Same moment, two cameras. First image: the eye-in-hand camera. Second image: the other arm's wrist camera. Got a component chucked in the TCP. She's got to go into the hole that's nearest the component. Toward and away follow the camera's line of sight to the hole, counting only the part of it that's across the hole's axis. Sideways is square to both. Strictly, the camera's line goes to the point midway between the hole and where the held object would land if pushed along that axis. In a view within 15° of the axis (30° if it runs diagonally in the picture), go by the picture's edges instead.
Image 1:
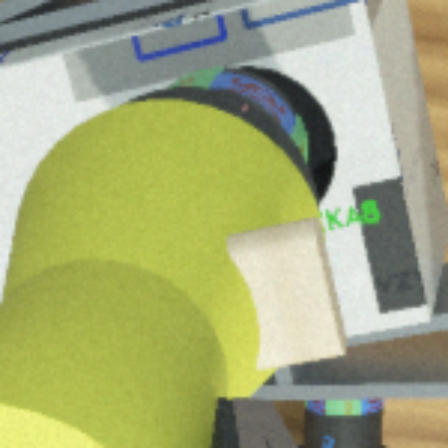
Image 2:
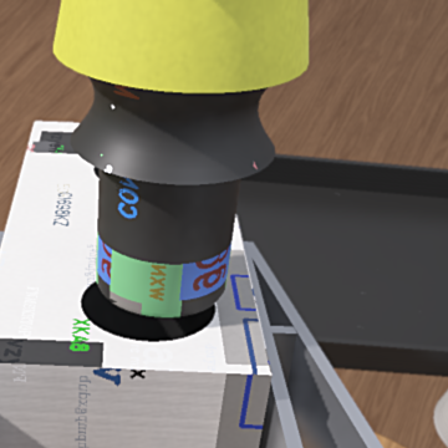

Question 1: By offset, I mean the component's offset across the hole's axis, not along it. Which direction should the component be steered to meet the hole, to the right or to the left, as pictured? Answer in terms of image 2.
It should be steered to the left.

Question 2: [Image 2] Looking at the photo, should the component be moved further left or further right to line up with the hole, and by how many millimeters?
Further left, 1.4 mm

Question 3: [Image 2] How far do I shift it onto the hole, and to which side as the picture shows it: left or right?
1.4 mm to the left

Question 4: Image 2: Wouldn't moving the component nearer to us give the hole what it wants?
Yes
